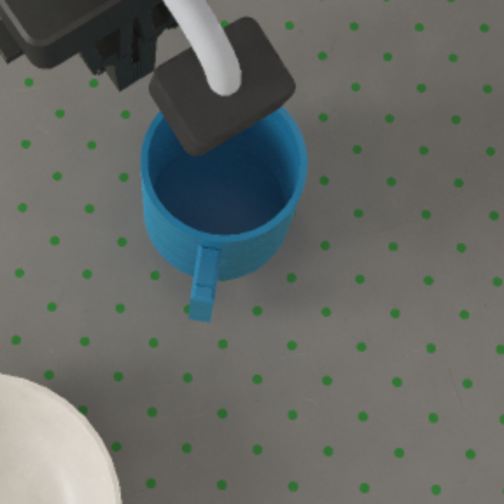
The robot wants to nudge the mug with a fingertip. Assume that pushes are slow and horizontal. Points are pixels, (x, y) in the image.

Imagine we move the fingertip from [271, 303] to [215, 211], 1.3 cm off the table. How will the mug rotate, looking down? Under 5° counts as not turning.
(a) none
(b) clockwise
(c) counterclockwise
a
